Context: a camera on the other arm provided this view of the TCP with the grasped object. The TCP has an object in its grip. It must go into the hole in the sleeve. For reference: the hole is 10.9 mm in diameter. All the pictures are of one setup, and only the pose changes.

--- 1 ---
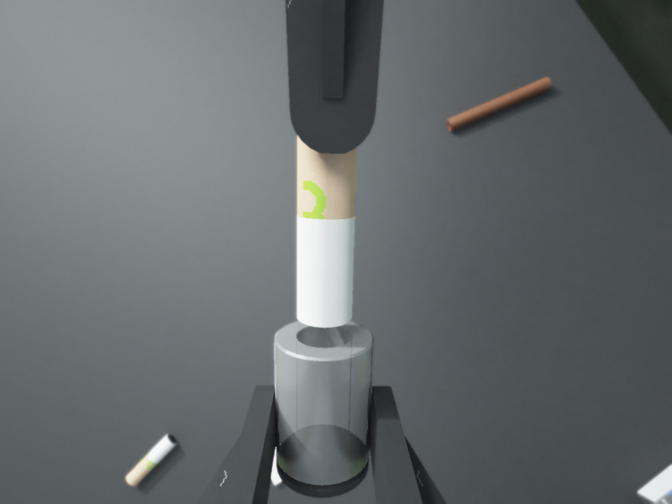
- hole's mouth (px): (324, 335)

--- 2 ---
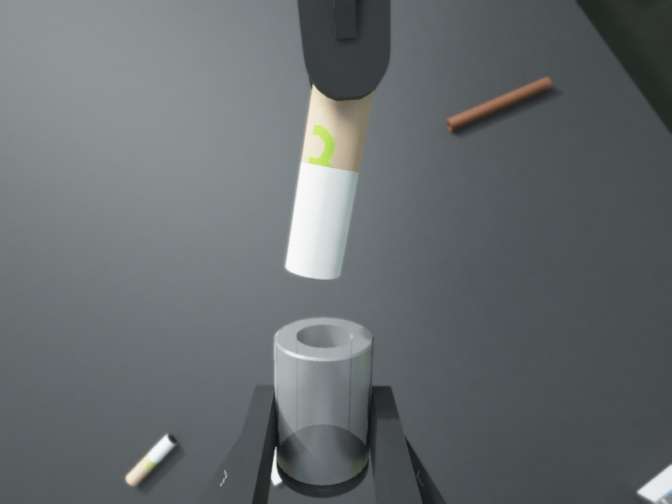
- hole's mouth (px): (324, 335)

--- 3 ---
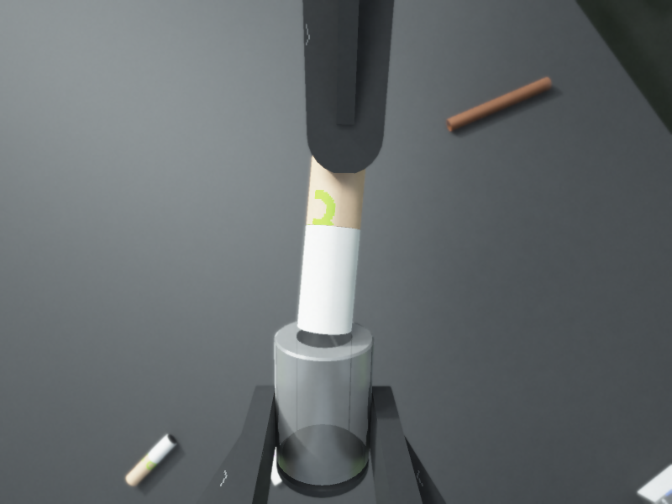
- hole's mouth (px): (324, 335)

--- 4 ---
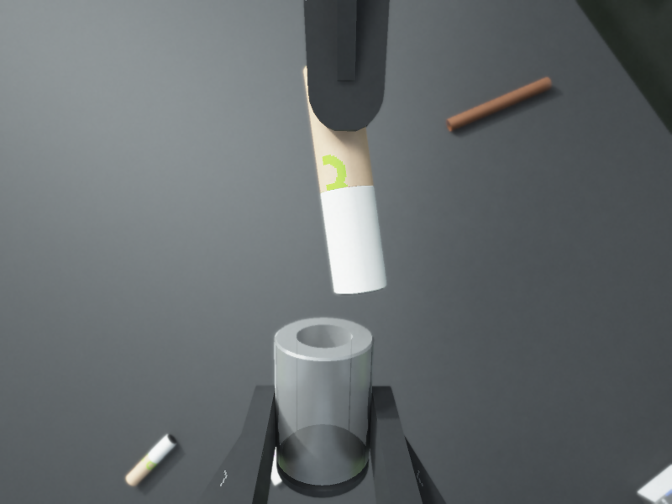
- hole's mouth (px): (324, 335)

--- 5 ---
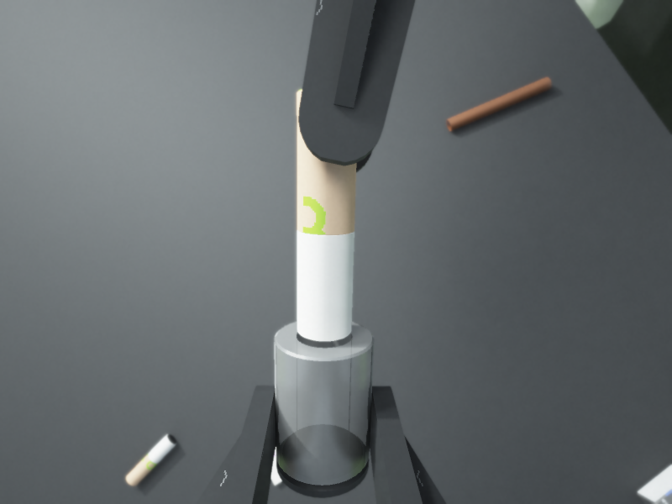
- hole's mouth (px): (324, 335)

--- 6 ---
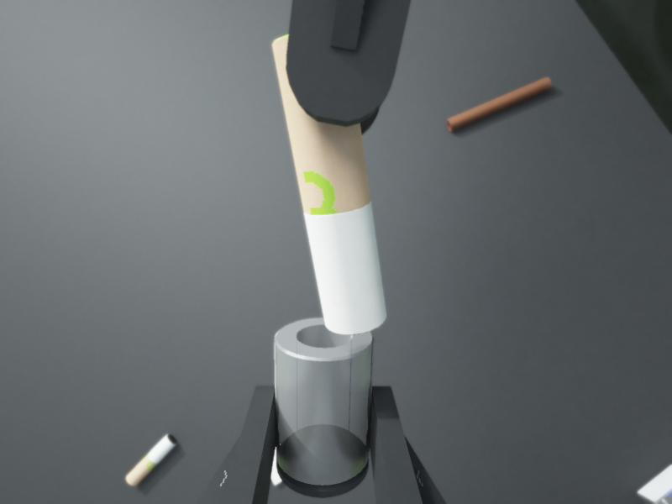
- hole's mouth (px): (324, 335)

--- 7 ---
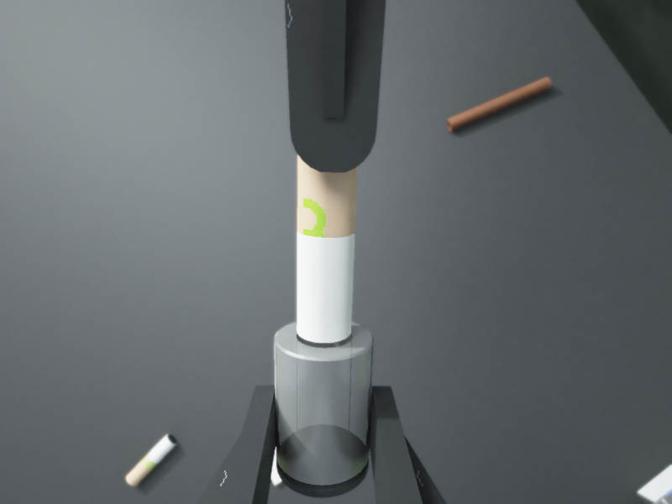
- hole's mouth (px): (324, 335)
